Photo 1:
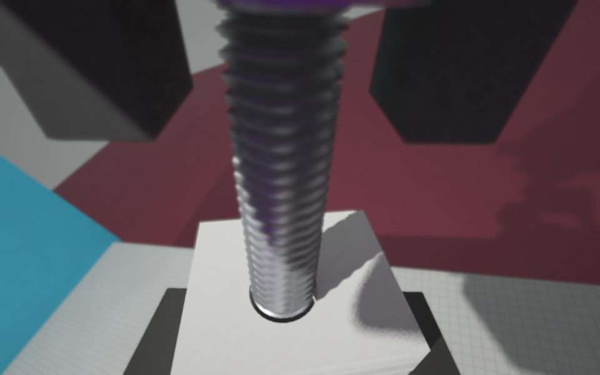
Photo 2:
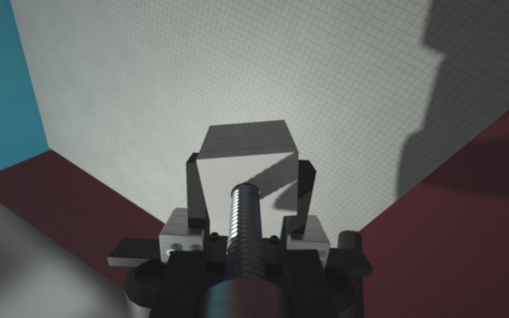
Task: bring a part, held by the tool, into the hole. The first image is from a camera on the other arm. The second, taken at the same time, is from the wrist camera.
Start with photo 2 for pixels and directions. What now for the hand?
It's lined up and straight, so guide it straight in.
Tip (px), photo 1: (283, 288)
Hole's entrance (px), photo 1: (283, 288)
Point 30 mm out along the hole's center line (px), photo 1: (284, 101)
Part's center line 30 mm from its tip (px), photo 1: (283, 99)
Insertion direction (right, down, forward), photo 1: [-0.04, 0.78, 0.62]
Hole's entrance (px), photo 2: (245, 195)
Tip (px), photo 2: (245, 195)
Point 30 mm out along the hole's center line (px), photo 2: (245, 272)
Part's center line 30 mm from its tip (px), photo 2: (245, 273)
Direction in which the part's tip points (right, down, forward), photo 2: [-0.03, -0.49, 0.87]
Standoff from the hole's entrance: 0 mm
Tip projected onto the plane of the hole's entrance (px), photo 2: (245, 195)
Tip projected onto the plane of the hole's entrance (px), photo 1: (283, 288)
